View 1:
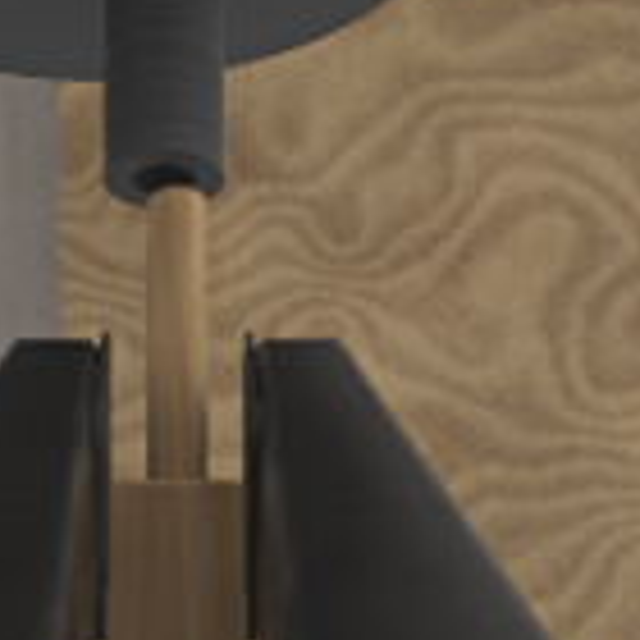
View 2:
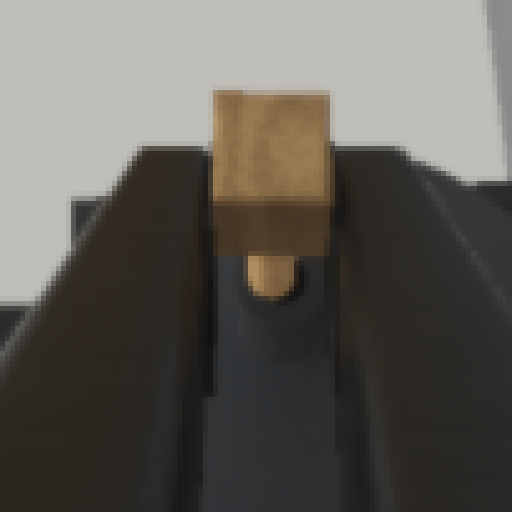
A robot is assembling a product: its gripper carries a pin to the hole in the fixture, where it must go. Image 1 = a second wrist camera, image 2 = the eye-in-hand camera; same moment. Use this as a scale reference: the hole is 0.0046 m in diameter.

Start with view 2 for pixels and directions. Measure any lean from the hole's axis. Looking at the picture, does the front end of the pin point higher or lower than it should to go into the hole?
lower
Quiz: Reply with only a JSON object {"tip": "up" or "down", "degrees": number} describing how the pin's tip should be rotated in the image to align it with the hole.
{"tip": "up", "degrees": 2}
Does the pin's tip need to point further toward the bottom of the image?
No
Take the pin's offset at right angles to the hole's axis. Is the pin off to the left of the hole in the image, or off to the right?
It's off to the left.
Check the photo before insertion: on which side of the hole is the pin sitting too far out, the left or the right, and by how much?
The left, 1 mm
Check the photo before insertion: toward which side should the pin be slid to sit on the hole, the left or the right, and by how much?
The right, 1 mm
